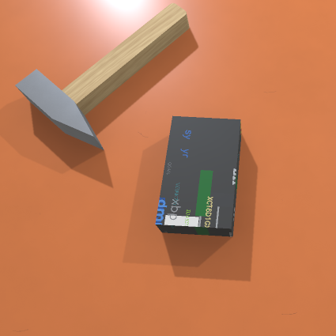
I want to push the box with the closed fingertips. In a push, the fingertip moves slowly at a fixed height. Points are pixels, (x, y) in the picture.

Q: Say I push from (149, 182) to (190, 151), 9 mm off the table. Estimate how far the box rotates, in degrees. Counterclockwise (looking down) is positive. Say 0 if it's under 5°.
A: -23
